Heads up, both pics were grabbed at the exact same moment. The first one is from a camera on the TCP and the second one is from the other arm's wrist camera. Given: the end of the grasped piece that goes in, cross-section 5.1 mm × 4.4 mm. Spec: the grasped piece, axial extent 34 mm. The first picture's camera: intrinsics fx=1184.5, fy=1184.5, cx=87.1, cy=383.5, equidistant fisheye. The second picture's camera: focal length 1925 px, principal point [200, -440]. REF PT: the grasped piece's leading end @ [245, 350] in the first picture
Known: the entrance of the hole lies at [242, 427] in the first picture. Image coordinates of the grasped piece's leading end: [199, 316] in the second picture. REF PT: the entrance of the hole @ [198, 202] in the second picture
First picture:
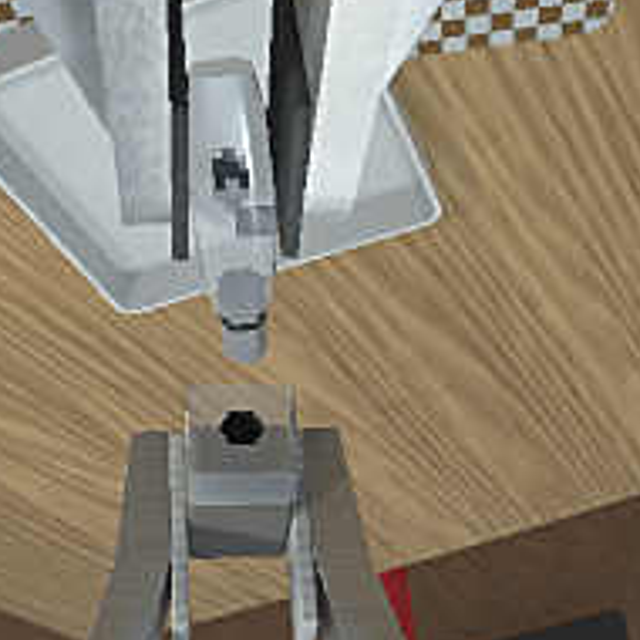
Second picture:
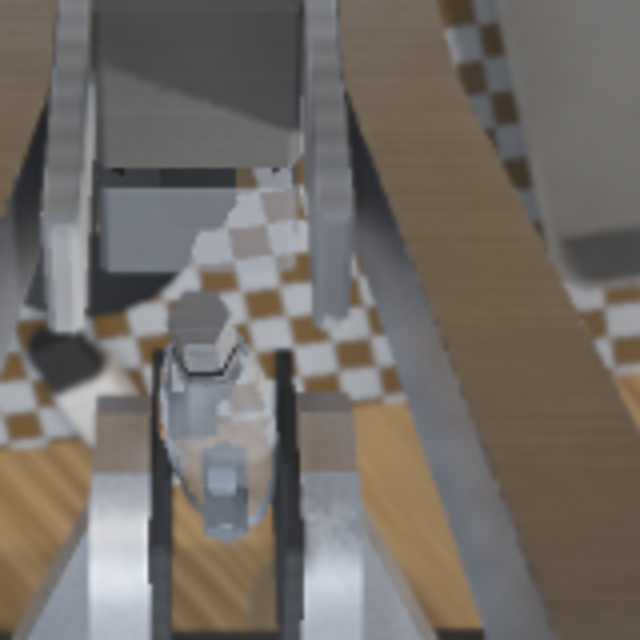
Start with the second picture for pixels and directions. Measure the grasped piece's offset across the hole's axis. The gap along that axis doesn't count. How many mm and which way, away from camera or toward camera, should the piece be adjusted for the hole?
1.7 mm toward the camera.

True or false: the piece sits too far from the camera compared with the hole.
True

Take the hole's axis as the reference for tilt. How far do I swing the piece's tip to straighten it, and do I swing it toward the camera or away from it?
16°, away from the camera

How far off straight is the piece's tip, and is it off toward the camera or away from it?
16°, toward the camera

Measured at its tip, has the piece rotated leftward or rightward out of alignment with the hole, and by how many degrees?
Leftward, 5°

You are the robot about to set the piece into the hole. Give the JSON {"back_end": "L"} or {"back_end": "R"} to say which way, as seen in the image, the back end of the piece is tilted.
{"back_end": "R"}
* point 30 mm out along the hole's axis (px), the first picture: [253, 264]
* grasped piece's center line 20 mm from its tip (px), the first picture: [232, 195]
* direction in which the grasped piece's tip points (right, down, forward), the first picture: [0.14, 0.78, 0.61]
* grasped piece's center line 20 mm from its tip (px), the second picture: [220, 429]
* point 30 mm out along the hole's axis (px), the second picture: [199, 489]
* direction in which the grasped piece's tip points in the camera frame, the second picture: [-0.09, -0.73, -0.68]
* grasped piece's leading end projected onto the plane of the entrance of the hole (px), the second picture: [198, 184]
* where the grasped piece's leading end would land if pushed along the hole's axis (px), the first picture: [241, 415]
